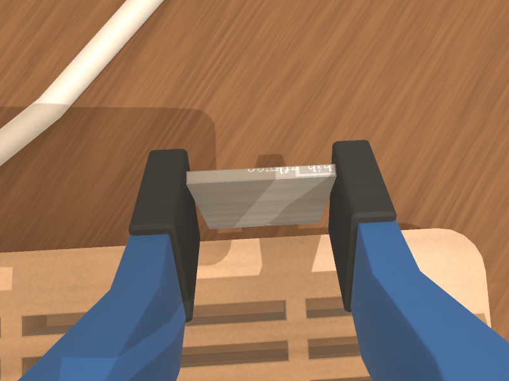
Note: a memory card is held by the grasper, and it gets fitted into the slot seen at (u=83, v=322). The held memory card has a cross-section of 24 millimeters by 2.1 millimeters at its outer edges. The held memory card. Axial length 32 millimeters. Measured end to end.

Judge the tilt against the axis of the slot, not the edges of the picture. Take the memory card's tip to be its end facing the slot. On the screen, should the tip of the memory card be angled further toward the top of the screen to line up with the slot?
Yes
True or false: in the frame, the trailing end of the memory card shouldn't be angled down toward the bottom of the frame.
False
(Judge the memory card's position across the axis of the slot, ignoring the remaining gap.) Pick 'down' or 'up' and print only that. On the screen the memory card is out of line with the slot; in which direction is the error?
up
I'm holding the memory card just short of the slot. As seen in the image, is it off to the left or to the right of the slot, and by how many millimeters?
To the right, 38.8 mm
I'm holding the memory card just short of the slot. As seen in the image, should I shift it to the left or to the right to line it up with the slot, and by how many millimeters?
To the left, 38.8 mm
